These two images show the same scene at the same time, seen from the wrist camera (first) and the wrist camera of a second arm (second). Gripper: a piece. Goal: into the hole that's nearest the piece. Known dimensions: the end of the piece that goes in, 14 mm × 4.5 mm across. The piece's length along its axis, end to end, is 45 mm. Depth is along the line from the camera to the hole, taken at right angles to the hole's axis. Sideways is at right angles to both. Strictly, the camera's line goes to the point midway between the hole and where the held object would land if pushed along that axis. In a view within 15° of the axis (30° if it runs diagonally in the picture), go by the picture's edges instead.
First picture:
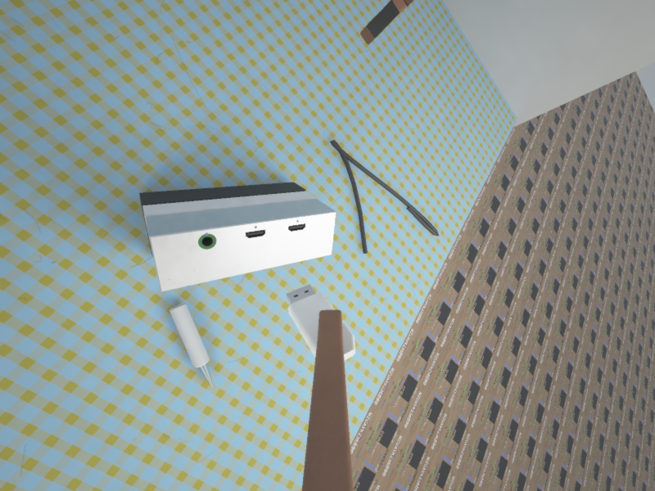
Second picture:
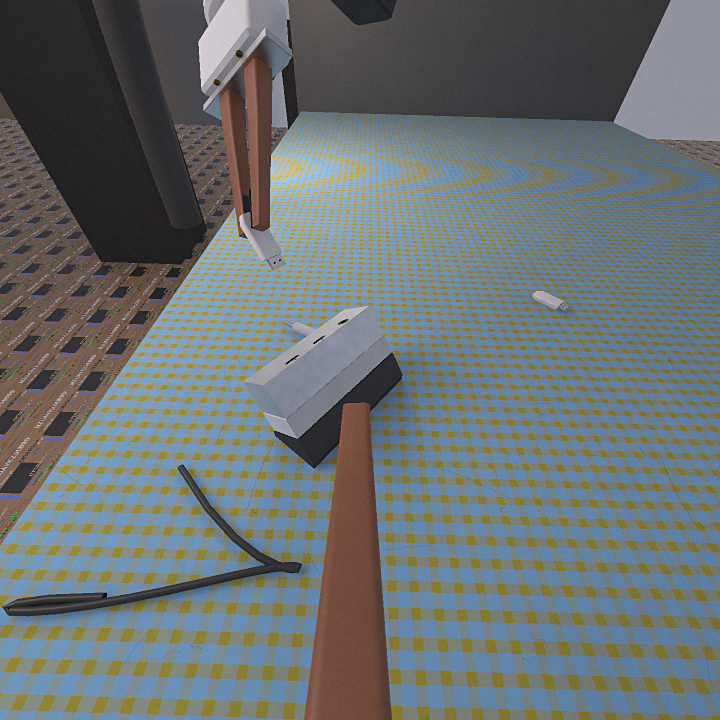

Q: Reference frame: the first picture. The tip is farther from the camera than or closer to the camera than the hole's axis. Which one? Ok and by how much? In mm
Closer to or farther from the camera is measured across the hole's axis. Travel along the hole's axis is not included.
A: 3.3 mm farther

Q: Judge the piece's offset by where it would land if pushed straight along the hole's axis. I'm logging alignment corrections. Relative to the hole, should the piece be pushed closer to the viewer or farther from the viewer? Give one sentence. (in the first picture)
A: It should be pushed closer to the viewer.

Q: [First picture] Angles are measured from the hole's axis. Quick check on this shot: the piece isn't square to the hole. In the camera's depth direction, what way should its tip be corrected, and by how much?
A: Away from the camera, 6.1°

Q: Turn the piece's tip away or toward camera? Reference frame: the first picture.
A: away

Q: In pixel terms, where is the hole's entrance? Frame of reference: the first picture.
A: [255, 234]

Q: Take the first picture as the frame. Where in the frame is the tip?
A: [298, 291]

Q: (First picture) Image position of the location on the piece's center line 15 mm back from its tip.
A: [310, 310]

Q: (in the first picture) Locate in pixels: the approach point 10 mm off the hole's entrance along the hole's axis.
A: [260, 239]

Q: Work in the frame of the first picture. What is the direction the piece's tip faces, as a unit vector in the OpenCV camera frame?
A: [-0.51, -0.54, 0.67]

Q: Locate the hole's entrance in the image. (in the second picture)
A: [319, 339]

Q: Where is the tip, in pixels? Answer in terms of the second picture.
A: [278, 267]

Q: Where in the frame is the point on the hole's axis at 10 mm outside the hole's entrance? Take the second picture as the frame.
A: [313, 329]

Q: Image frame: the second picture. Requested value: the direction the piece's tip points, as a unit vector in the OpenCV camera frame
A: [0.48, 0.83, 0.27]

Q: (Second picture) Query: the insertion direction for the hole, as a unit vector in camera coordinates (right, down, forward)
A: [0.40, 0.84, 0.37]

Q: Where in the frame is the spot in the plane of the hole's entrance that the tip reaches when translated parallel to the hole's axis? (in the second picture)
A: [316, 339]

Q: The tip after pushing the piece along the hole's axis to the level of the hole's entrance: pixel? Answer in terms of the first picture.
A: [255, 239]

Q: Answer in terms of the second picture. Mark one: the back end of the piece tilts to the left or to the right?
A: left

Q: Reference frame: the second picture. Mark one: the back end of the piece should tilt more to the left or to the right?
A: right

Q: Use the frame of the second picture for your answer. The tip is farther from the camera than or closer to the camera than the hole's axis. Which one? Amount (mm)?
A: 3.5 mm farther

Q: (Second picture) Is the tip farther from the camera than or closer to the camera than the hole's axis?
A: Farther
